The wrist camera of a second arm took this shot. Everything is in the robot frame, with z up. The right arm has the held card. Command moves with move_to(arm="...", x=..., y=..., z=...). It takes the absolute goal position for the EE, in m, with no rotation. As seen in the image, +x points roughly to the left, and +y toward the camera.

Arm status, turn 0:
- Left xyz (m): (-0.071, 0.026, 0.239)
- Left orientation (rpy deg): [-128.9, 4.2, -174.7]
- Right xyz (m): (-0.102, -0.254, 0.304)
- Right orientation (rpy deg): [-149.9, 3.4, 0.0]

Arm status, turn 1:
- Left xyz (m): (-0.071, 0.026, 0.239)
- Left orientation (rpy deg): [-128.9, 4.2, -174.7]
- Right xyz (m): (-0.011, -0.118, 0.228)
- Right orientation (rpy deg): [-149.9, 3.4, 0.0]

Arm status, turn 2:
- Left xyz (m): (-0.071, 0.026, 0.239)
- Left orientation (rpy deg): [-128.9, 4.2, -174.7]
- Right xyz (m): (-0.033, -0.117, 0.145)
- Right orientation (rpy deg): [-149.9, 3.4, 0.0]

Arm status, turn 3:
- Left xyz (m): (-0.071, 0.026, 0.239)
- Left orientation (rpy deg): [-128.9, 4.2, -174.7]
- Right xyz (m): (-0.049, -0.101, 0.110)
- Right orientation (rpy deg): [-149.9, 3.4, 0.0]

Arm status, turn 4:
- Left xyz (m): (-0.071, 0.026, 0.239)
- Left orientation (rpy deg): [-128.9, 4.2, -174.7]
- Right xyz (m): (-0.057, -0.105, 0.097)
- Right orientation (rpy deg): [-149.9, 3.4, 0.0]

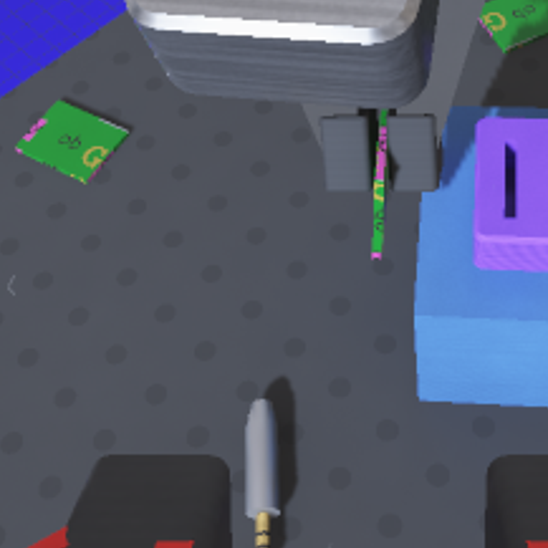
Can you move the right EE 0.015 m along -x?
move_to(arm="right", x=-0.072, y=-0.105, z=0.097)
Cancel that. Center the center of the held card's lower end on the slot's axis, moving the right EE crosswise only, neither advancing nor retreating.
move_to(arm="right", x=-0.089, y=-0.124, z=0.097)
